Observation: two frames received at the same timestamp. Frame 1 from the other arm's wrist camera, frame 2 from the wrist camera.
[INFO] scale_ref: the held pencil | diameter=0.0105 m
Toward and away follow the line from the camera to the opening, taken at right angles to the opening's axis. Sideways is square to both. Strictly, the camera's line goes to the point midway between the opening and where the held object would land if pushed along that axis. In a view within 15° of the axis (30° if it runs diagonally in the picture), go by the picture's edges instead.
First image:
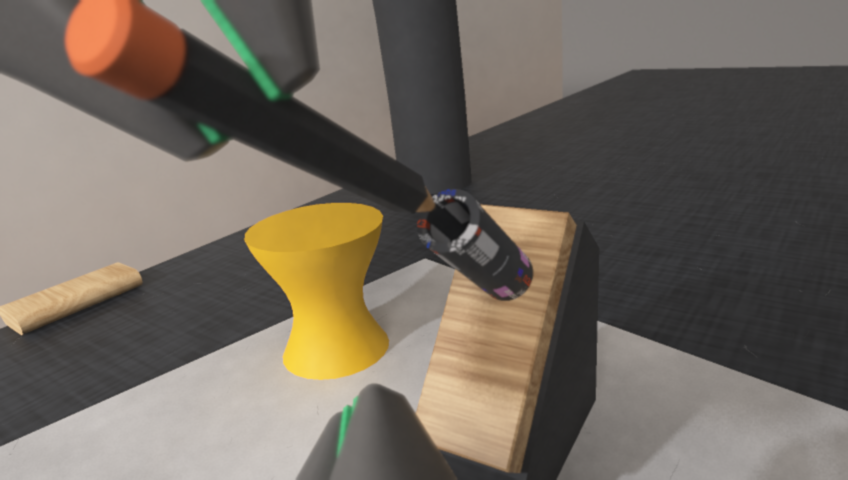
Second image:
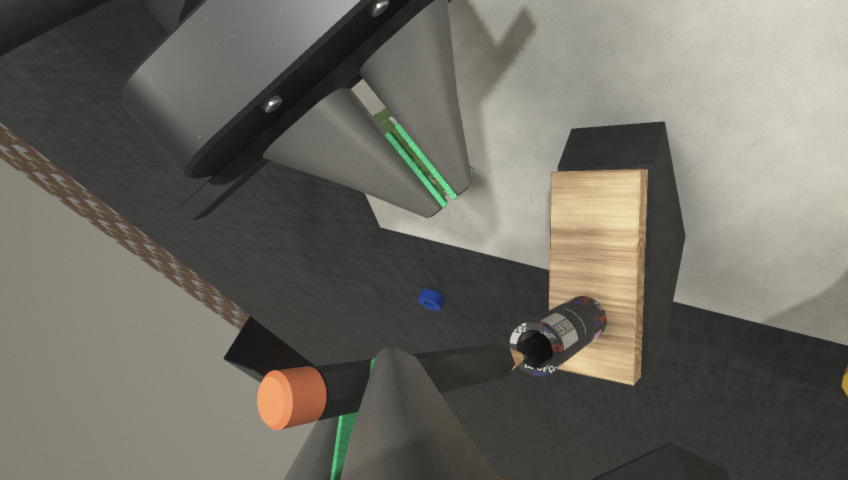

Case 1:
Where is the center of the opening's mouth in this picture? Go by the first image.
(447, 220)
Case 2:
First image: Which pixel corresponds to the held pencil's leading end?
(435, 208)
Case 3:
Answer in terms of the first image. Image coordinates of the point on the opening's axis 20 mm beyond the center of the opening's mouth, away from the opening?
(413, 188)
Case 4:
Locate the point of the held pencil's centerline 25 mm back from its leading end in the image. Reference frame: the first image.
(388, 183)
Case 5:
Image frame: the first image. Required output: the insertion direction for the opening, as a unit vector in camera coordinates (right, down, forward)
[0.44, 0.34, 0.83]
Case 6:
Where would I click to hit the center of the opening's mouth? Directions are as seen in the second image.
(534, 349)
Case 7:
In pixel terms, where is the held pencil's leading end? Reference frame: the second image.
(525, 356)
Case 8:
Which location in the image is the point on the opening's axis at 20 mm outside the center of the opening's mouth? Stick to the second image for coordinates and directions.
(506, 366)
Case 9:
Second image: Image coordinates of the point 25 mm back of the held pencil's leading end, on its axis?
(482, 363)
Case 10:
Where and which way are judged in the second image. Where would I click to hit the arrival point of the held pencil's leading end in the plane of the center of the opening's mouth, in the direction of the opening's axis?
(534, 350)
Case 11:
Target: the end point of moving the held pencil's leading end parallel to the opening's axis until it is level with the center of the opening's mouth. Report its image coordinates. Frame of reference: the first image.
(447, 219)
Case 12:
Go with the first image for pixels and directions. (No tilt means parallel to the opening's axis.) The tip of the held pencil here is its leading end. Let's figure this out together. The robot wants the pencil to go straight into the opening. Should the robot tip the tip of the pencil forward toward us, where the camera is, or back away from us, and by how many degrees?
Forward toward us, 9 degrees.
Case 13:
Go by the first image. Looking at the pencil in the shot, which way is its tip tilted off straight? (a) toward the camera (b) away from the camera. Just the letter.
b
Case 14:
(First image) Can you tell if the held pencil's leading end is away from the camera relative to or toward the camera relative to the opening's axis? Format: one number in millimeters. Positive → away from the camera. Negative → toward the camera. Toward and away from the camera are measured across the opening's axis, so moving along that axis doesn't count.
0
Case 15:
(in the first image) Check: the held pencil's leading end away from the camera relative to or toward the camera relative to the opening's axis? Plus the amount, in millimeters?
0 mm
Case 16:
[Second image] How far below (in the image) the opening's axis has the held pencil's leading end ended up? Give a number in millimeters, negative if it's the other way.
0
